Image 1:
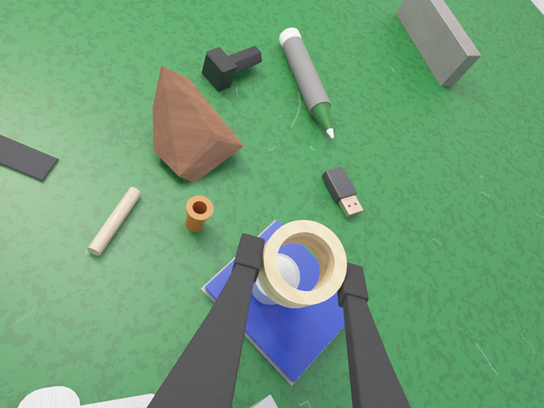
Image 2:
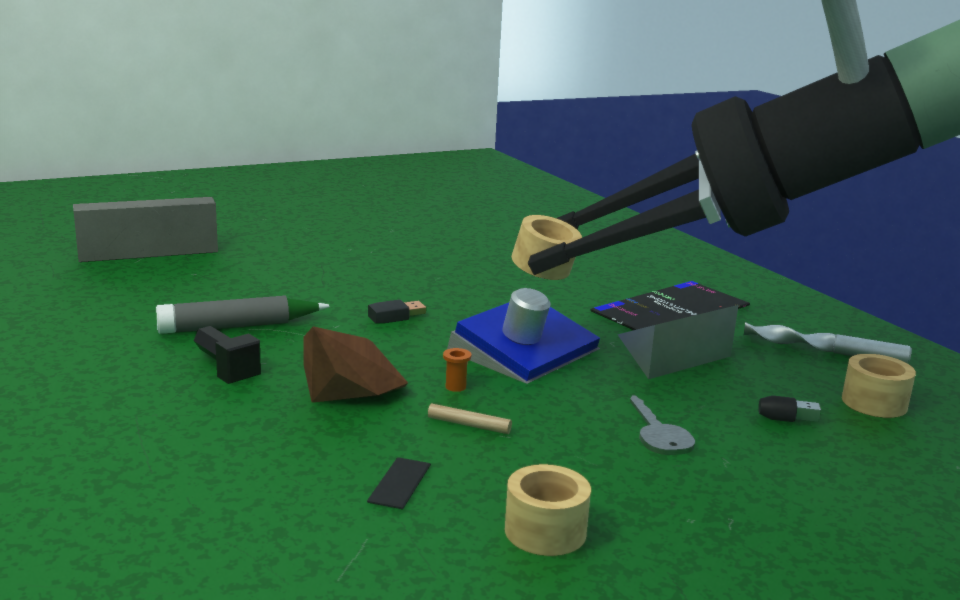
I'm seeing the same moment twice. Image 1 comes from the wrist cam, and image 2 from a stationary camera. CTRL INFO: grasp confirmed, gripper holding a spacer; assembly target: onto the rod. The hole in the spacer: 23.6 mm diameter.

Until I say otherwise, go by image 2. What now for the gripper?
Swing the spacer's tail end 3 deg left, pivoting on its leading end. Shift the spacer 4.0 mm towards the camera. Then push it straight on.
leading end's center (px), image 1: [294, 269]
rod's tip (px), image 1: [278, 275]
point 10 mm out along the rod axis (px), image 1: [281, 271]
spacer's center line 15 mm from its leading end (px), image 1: [301, 263]
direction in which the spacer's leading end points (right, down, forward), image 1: [-0.17, 0.29, 0.94]
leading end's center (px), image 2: [540, 264]
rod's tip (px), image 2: [531, 296]
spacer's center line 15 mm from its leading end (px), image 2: [548, 240]
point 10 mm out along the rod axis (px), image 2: [536, 281]
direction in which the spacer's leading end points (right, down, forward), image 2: [-0.26, 0.84, 0.47]
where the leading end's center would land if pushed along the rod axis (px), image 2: [532, 293]
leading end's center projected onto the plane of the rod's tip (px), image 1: [286, 276]
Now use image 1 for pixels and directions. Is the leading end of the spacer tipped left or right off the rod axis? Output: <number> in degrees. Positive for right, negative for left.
0
